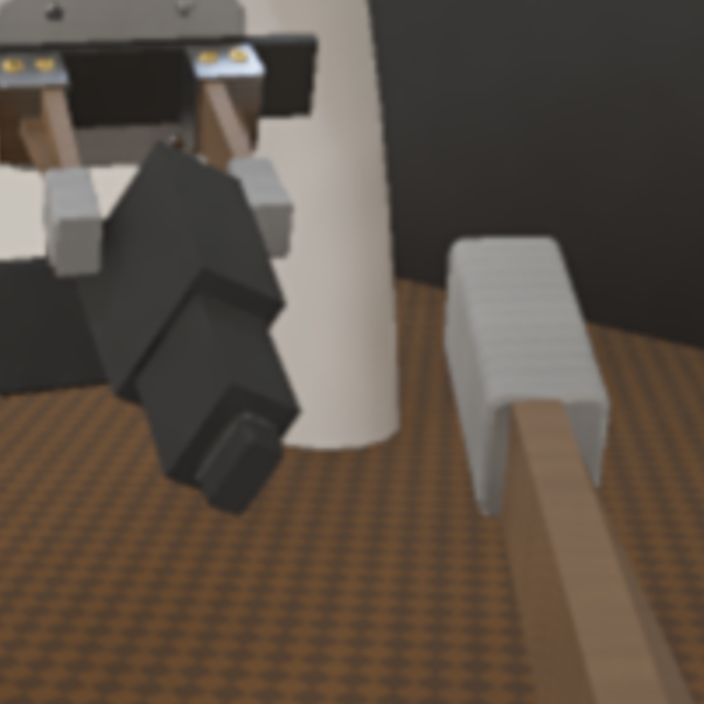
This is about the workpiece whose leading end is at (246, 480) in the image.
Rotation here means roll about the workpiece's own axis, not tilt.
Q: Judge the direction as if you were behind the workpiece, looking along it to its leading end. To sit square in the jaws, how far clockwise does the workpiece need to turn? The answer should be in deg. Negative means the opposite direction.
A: 29.9

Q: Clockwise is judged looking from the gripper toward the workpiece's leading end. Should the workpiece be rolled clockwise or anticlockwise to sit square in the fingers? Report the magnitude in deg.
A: clockwise, 29.9°
